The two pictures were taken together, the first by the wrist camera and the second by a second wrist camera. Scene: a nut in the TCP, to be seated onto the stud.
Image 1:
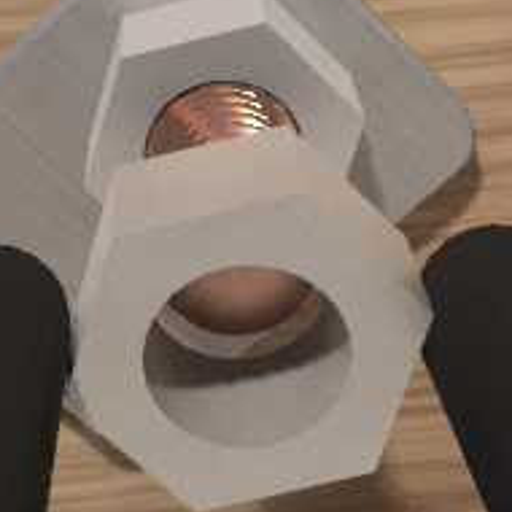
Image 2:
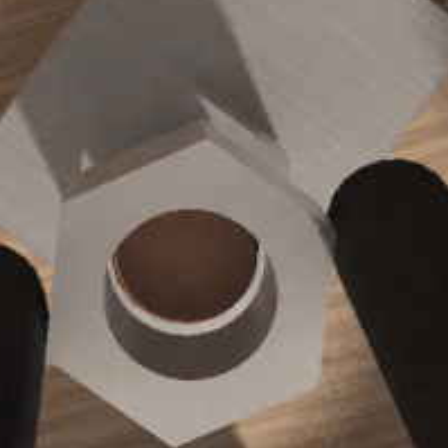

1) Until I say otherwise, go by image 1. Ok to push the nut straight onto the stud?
Yes. It's lined up and straight, so guide it straight on.
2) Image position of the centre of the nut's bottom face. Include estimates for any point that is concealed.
(237, 276)
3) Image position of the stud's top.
(236, 262)
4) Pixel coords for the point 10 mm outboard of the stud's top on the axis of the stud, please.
(242, 320)
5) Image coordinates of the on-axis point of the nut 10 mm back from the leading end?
(244, 335)
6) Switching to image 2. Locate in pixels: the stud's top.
(186, 254)
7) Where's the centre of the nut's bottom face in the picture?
(186, 258)
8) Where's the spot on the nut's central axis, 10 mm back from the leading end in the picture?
(189, 284)
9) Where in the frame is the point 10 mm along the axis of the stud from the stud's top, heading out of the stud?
(188, 278)
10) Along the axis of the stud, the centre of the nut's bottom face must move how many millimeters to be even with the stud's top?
2.4 mm
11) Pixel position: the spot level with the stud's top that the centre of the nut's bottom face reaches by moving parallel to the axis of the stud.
(185, 253)
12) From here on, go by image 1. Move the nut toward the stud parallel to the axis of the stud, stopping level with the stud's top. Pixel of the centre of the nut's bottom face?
(236, 263)
